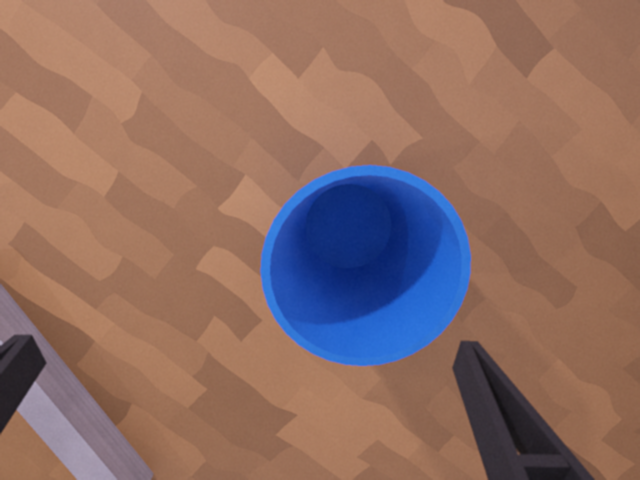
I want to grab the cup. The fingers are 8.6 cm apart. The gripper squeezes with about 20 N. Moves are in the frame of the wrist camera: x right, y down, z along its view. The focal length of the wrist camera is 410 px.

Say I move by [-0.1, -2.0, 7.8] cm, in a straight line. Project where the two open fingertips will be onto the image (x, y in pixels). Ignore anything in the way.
[171, 247] and [388, 251]

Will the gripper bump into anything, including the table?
No
